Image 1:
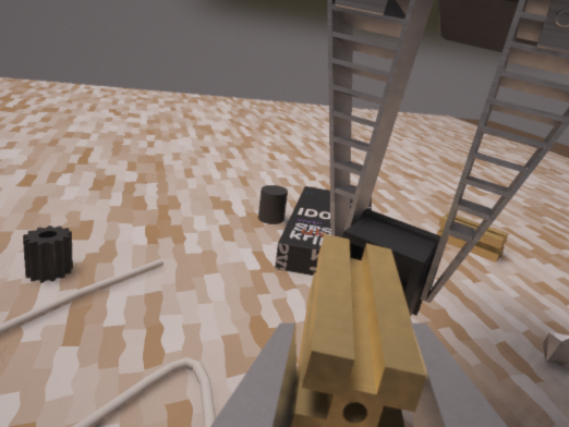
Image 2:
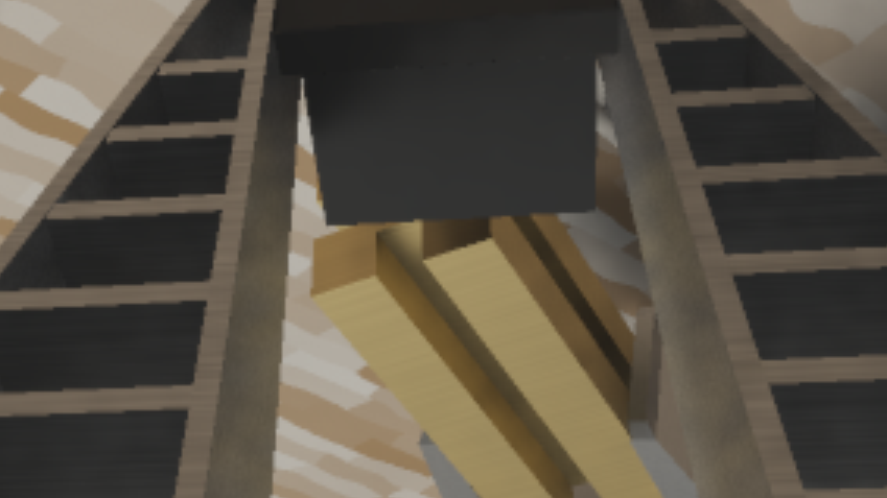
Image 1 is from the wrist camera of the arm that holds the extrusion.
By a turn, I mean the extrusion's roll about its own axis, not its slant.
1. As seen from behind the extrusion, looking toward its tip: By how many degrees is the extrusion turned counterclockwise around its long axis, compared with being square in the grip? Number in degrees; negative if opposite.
-14
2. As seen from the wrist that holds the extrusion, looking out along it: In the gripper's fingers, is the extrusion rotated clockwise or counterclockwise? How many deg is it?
14° clockwise
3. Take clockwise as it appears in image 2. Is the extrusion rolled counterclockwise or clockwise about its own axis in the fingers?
Counterclockwise
